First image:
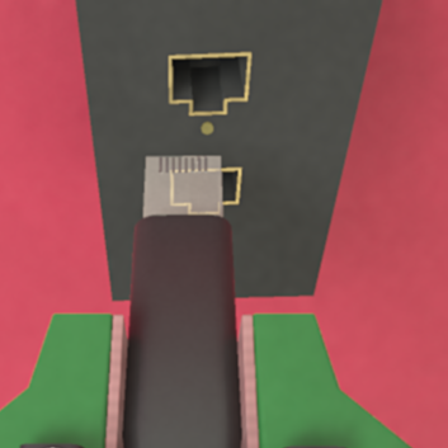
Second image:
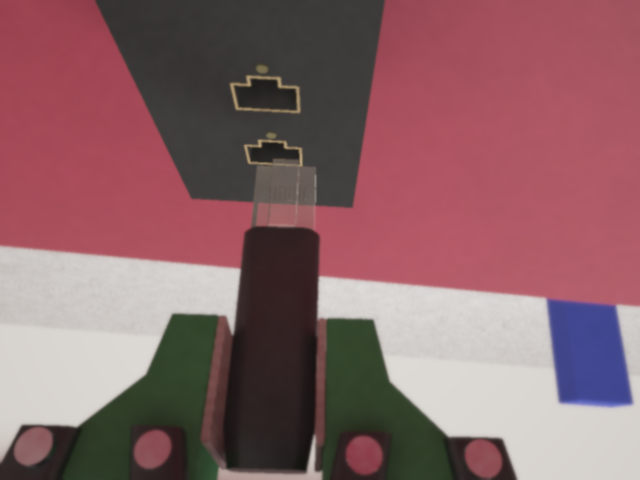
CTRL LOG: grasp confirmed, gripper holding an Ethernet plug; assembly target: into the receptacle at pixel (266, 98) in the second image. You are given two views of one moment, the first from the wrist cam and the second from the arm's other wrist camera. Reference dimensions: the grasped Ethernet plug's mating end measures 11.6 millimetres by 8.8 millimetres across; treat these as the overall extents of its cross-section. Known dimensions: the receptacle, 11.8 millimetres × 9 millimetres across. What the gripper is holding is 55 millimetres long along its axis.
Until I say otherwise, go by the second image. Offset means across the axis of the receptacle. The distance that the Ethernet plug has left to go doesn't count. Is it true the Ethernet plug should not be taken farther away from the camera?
Yes
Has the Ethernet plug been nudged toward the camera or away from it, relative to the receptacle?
Away from it
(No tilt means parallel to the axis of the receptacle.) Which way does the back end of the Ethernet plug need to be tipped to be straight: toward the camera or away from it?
The back end needs to be tipped away from the camera.
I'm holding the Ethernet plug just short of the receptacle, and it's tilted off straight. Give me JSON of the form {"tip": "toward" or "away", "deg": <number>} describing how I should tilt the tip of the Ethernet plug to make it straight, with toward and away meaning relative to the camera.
{"tip": "toward", "deg": 5.6}
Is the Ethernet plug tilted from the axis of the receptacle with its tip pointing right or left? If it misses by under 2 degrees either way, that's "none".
none
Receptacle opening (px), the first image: (205, 187)
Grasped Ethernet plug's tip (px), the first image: (183, 172)
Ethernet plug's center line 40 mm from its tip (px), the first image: (182, 383)
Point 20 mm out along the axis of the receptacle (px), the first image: (211, 261)
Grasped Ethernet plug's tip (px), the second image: (287, 175)
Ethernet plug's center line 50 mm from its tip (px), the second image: (269, 437)
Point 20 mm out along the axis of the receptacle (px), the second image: (255, 190)
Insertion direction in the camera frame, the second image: [0.06, -0.92, 0.39]
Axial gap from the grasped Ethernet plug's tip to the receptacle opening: 10.5 mm
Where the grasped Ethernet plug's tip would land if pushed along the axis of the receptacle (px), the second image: (291, 131)
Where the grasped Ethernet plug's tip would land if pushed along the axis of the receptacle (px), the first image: (181, 135)
